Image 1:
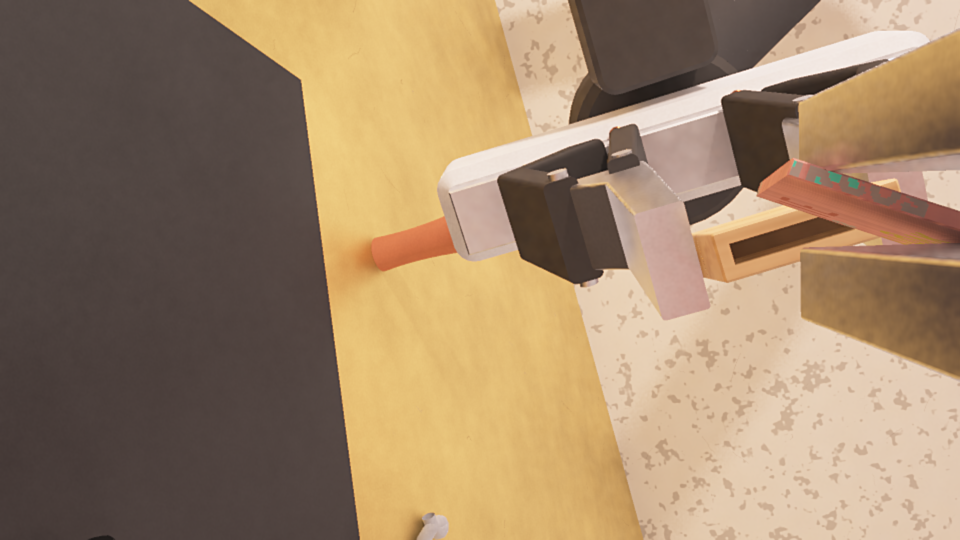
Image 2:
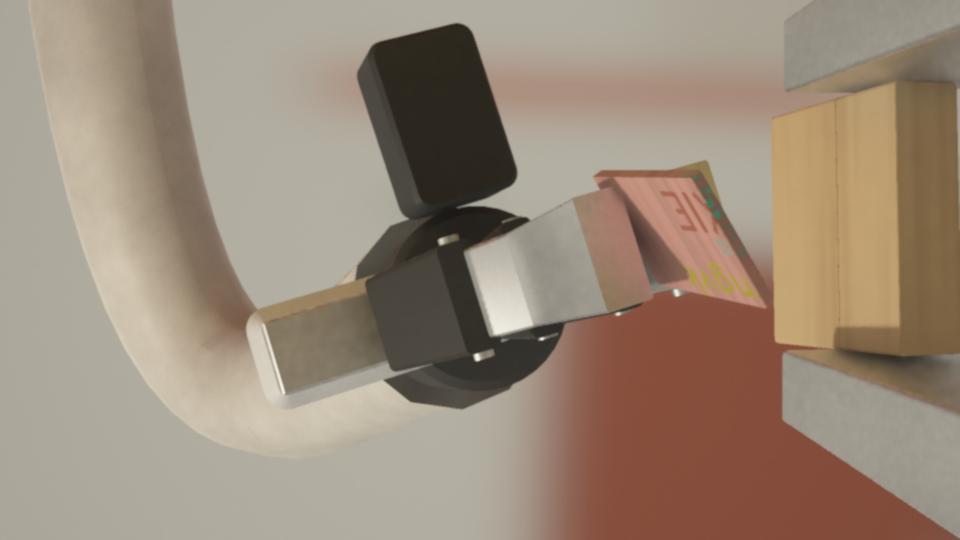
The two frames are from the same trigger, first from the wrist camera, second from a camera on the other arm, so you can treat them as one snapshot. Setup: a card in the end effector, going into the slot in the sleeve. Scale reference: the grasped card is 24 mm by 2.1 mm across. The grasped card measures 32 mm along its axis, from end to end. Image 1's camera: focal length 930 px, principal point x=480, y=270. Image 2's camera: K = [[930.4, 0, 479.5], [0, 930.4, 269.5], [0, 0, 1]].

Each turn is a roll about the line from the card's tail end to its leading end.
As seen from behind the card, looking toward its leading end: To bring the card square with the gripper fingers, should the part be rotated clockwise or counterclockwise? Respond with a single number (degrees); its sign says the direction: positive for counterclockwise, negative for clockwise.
20
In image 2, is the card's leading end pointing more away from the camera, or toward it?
toward
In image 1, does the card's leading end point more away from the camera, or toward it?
away
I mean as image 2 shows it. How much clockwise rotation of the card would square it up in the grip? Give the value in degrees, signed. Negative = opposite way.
20
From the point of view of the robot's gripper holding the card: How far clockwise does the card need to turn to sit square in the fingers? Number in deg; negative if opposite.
-20
